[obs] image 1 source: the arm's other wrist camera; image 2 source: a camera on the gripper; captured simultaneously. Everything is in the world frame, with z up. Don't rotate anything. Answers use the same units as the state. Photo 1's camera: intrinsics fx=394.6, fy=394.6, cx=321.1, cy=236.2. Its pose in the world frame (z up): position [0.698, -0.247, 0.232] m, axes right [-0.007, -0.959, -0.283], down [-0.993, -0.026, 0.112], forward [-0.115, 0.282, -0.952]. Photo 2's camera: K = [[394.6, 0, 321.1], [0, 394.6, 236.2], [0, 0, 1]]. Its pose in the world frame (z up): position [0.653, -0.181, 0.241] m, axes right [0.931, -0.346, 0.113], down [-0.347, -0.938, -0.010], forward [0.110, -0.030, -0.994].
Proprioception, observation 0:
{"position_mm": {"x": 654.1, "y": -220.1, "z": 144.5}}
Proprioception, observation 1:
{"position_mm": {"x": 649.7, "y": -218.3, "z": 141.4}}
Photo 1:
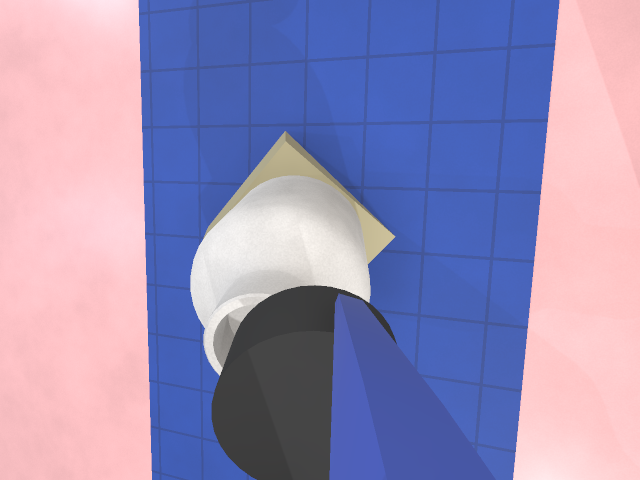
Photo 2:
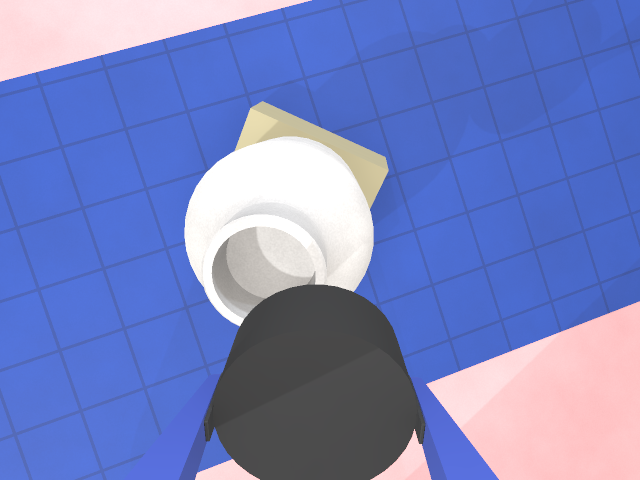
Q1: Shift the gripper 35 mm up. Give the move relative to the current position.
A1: {"x": 0.0, "y": 0.0, "z": 35.0}
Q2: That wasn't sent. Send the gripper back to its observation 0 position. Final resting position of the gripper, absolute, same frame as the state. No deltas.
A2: {"x": 654.1, "y": -220.1, "z": 144.5}
